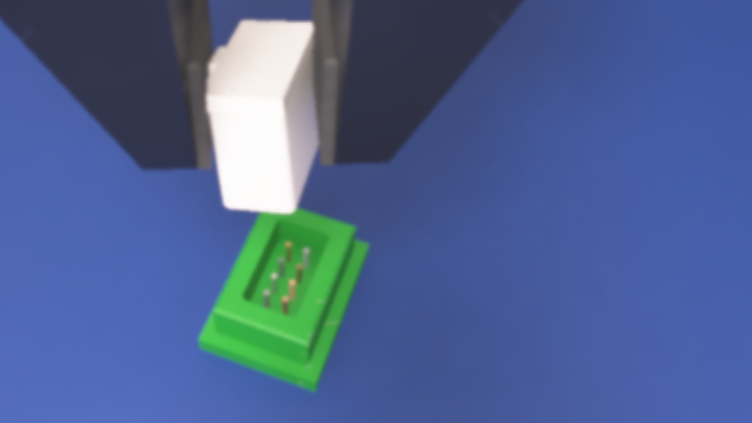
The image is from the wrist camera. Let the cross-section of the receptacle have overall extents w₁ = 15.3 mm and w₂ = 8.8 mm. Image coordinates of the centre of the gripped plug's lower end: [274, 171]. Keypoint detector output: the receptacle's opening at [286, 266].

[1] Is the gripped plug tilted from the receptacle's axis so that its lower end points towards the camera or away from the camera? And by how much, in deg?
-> 16° towards
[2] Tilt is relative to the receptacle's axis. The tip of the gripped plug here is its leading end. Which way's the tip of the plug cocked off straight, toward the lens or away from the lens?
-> Toward
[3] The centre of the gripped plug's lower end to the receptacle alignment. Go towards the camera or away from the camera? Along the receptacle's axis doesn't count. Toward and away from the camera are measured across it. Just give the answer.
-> away
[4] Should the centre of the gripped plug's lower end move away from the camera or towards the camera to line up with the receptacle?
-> away
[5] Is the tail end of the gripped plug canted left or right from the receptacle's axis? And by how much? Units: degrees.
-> 5° left
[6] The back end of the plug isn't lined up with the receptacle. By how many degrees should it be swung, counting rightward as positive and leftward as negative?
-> +5°
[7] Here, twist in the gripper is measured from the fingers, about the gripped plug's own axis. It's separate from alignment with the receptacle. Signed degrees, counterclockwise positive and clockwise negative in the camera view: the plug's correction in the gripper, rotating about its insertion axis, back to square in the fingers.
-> 16°
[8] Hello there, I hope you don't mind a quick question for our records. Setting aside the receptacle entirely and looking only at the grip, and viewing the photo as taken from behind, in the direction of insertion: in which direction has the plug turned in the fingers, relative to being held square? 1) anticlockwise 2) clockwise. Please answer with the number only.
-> 2
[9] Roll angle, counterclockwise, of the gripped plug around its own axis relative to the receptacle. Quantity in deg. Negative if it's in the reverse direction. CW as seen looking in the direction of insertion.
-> 8
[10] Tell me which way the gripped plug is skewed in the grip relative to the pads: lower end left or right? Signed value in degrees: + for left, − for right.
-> -5
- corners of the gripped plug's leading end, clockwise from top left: [257, 133], [321, 138], [294, 215], [222, 208]
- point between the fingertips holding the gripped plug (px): [264, 113]
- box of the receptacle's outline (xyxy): [240, 217, 330, 318]
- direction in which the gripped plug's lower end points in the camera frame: [0.10, 0.82, 0.57]
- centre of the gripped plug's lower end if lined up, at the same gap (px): [286, 144]
